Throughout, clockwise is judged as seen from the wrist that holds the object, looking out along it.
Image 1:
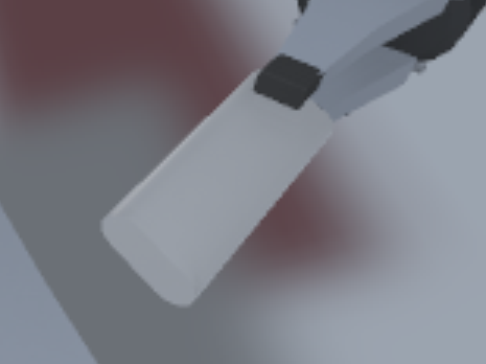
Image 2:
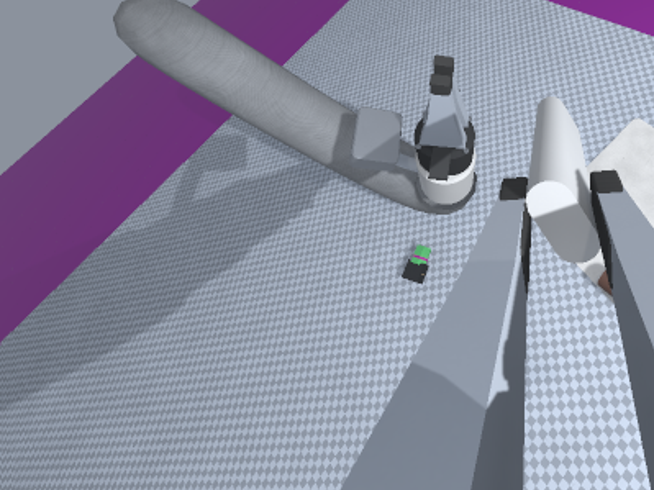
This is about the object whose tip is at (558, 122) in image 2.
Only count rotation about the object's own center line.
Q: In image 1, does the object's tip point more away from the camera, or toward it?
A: Toward

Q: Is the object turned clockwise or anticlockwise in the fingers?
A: Anticlockwise
